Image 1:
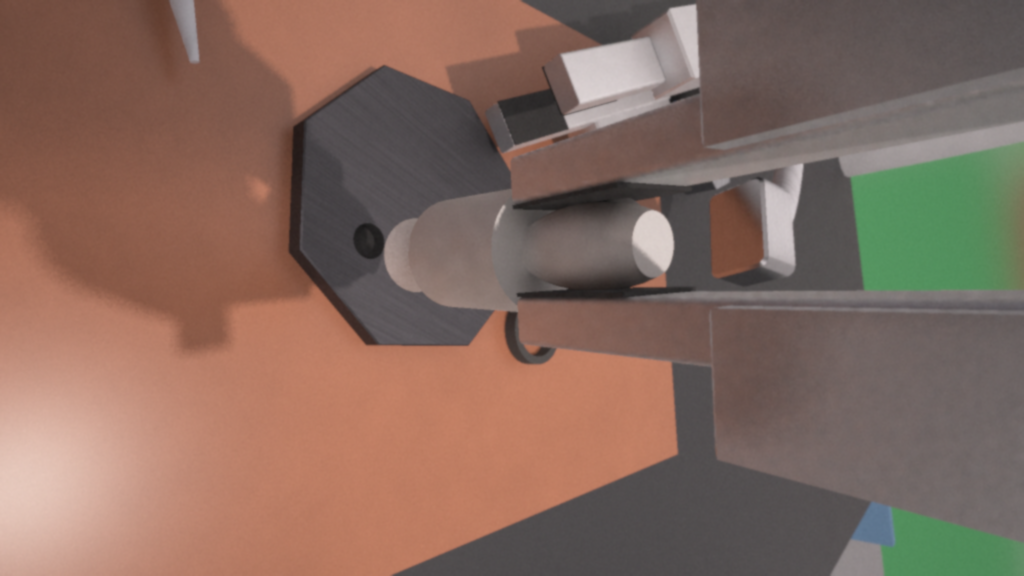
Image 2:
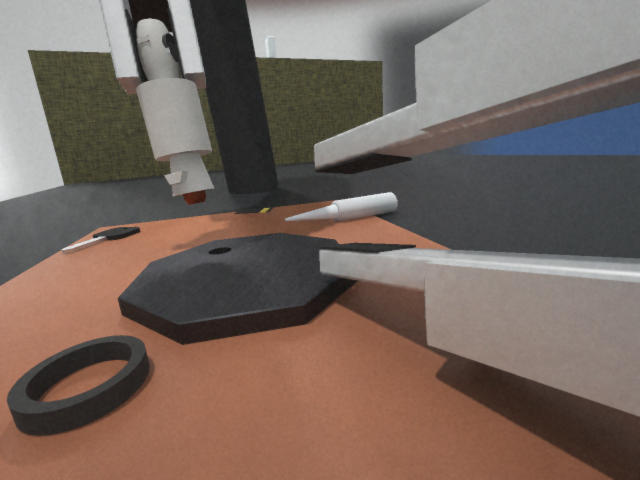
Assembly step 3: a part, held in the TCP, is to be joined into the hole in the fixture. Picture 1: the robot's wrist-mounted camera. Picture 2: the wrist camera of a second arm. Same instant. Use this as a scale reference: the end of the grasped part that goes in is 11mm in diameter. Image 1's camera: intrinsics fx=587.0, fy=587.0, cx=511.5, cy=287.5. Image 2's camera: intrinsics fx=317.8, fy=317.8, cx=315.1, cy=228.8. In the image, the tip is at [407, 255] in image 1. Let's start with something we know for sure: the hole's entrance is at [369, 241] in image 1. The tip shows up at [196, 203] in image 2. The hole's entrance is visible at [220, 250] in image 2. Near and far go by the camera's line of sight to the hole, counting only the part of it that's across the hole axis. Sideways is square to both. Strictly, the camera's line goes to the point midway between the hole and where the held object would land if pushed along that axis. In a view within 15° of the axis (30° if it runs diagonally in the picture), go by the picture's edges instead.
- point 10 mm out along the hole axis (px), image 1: [387, 236]
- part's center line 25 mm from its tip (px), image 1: [455, 253]
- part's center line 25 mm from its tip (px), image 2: [184, 155]
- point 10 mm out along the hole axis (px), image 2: [217, 232]
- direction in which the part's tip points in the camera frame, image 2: [0.20, 0.97, 0.15]
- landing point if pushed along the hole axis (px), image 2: [204, 250]
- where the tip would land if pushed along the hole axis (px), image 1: [358, 265]

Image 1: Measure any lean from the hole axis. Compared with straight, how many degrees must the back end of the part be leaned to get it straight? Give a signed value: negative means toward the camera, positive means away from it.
+8°

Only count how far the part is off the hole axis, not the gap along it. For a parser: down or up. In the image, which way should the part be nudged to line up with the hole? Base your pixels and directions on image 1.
up

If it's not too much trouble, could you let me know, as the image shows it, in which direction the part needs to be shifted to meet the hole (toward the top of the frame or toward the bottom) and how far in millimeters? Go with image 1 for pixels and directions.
Toward the top of the frame, 7 mm

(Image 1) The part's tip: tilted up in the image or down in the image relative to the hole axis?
up

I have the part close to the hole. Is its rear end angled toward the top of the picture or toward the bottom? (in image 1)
Bottom

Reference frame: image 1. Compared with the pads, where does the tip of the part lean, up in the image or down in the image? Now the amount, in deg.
2 degrees up

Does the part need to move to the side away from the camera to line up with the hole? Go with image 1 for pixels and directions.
Yes
